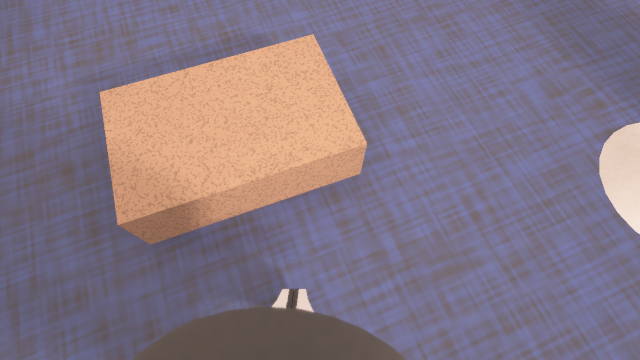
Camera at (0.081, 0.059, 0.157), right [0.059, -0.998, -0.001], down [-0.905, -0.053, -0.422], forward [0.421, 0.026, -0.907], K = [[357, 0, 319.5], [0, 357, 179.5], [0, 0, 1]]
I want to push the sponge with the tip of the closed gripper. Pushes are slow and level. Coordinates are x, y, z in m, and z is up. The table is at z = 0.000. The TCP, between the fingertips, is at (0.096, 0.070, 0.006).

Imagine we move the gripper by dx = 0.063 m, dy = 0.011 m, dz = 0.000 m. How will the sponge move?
It slides, and turns counterclockwise by about 15° (seen from above).
